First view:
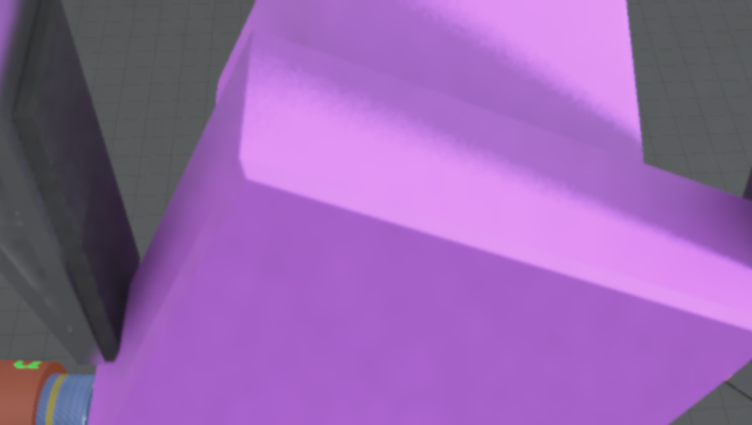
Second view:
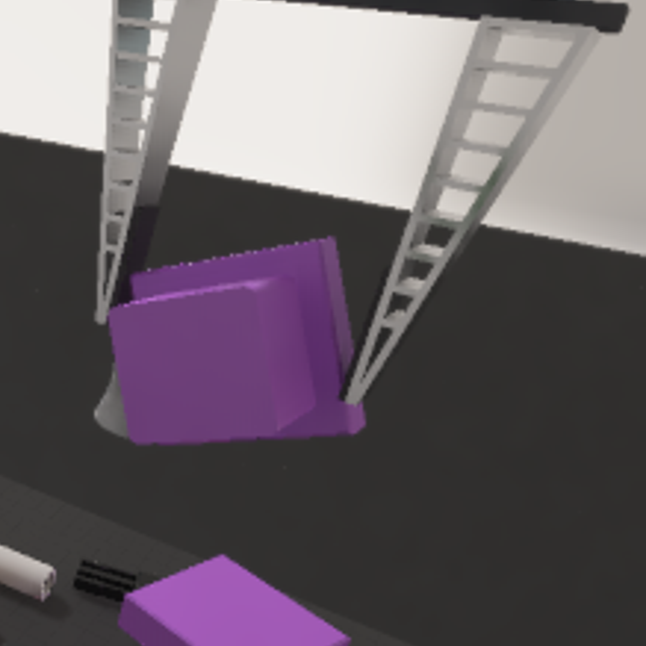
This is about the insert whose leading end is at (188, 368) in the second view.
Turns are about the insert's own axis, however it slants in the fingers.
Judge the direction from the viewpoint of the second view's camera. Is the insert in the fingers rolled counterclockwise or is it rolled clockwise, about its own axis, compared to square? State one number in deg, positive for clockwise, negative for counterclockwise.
-26
